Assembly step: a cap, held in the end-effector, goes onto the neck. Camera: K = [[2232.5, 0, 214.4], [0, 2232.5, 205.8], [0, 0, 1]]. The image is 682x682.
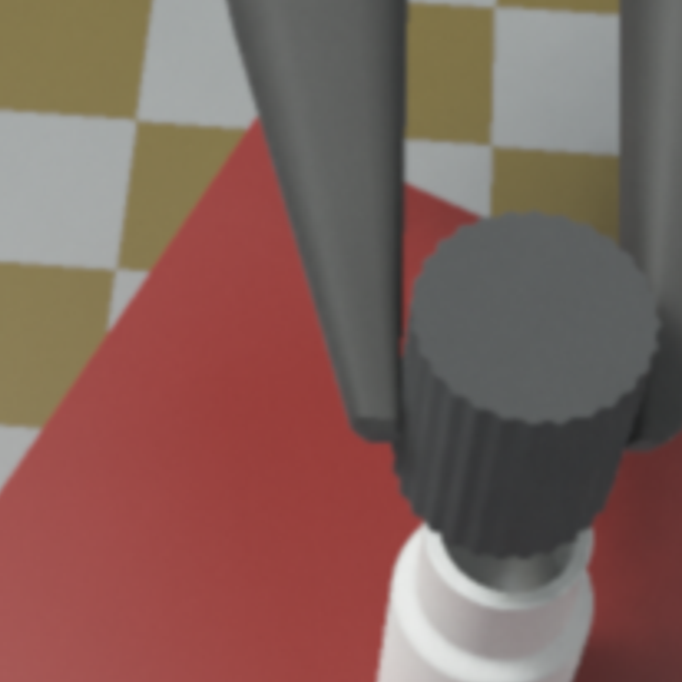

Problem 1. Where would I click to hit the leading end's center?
(502, 457)
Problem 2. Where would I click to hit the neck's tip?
(508, 529)
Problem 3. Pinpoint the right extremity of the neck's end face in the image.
(591, 550)
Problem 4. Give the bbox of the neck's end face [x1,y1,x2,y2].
[424, 455, 592, 607]
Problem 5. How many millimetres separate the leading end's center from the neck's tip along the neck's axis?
14.6 mm
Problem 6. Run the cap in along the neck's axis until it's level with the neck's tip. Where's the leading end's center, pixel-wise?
(489, 517)
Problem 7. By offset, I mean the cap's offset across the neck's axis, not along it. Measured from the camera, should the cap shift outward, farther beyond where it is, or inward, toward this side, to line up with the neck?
Inward
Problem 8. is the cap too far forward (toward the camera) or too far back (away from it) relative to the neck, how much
too far back, 1.0 mm
